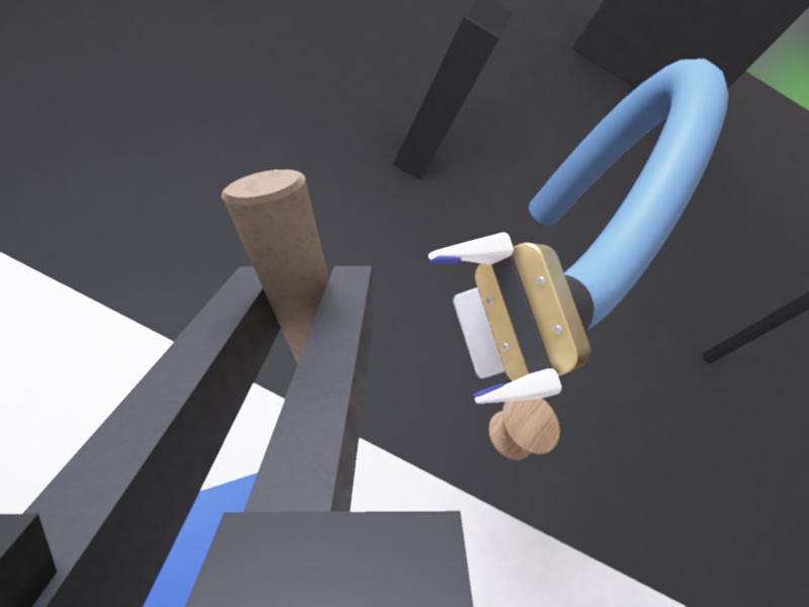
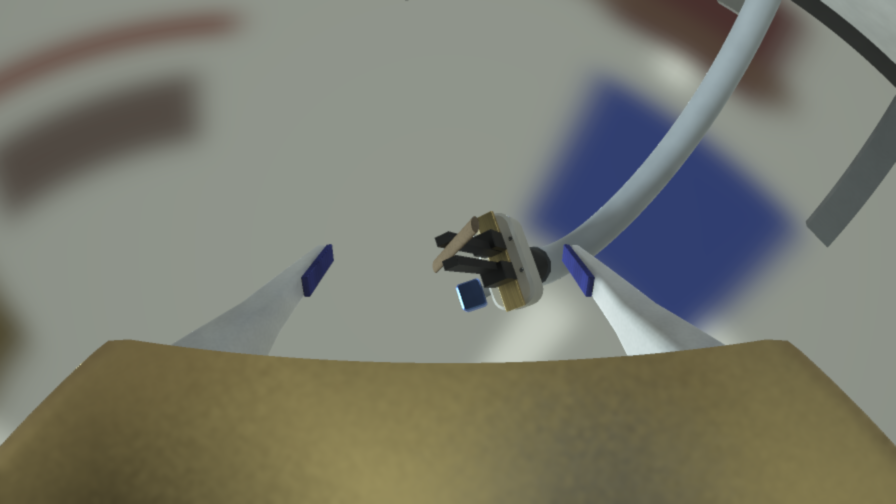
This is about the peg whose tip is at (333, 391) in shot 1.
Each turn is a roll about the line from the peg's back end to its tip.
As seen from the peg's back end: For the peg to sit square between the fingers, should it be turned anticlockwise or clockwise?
clockwise

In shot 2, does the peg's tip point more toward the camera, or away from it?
toward

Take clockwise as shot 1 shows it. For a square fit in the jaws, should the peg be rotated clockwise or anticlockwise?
clockwise
